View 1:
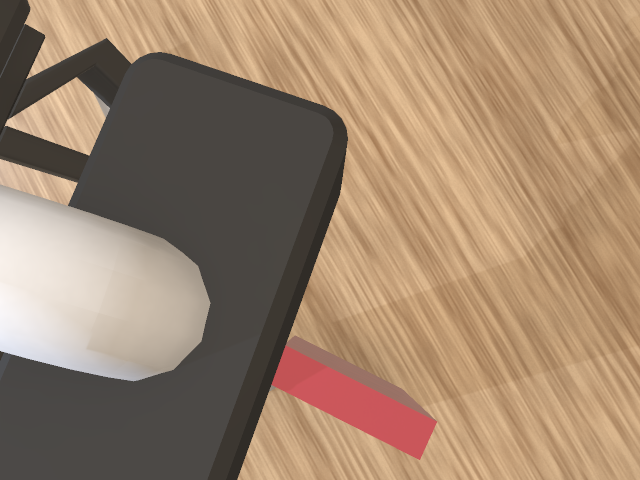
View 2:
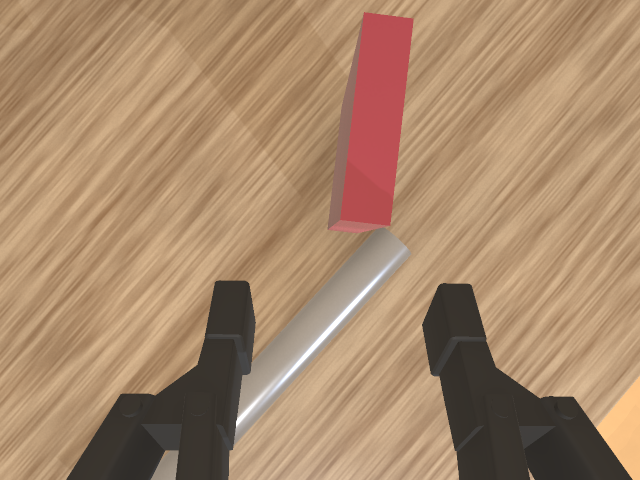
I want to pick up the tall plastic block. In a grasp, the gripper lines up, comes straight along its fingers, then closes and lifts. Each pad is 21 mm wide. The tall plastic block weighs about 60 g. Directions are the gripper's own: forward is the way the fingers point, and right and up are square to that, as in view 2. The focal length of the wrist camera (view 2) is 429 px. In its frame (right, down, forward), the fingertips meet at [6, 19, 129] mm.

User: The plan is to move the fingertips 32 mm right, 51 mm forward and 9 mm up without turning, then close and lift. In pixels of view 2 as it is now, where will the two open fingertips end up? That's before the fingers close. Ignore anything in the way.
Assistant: [353, 170] and [498, 173]

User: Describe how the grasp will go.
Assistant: A finger hits the tall plastic block on the way in.
